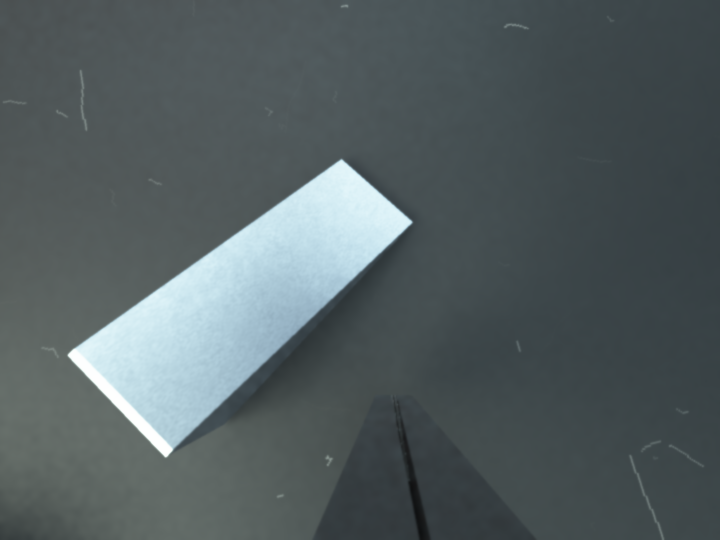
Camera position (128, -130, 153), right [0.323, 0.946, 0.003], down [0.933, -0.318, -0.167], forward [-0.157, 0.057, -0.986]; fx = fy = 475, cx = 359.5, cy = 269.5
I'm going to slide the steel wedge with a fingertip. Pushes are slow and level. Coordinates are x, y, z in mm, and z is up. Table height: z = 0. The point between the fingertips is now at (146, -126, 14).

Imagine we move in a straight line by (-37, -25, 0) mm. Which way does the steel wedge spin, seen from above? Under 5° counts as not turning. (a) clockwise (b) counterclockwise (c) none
b
